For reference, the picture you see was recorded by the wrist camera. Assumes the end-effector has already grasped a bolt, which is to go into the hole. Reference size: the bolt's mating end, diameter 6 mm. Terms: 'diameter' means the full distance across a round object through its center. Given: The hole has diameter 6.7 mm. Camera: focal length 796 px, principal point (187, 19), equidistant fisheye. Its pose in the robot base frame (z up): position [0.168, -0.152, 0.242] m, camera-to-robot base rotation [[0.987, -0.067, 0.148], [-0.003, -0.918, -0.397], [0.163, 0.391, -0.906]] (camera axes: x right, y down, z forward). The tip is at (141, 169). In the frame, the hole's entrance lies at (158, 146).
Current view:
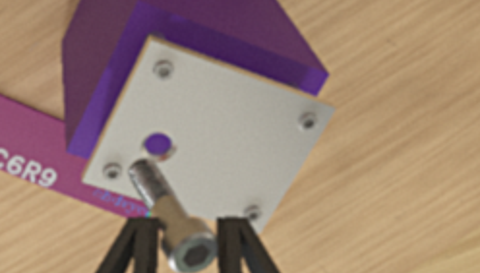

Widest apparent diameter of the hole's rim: 28 px
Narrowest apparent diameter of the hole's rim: 23 px
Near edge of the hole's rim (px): (156, 135)
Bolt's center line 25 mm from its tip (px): (191, 248)
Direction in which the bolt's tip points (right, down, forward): [-0.38, -0.40, 0.83]
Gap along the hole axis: 30.0 mm
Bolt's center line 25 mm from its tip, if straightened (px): (158, 250)
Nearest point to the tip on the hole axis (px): (178, 223)
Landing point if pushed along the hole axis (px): (126, 96)
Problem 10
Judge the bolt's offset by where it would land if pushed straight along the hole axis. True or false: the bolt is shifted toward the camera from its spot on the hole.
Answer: True
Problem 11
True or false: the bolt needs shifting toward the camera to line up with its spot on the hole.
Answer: False
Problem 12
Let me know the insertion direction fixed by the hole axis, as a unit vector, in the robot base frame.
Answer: [0.00, 0.00, -1.00]
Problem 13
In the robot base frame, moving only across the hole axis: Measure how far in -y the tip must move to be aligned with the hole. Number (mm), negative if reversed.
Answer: 14.4
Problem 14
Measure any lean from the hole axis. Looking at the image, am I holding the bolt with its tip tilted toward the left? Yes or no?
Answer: Yes
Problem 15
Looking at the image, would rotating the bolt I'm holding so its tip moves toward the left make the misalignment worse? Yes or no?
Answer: Yes
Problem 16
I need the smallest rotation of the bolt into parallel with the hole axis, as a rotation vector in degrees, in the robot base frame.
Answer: [-2, -13, 0]
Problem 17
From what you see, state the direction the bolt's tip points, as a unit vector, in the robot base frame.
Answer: [-0.23, 0.03, -0.97]
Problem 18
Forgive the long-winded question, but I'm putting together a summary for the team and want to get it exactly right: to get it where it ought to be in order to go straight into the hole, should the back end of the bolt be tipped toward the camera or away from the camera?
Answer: Toward
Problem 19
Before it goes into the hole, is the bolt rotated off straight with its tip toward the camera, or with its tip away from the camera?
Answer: It's rotated with its tip toward the camera.
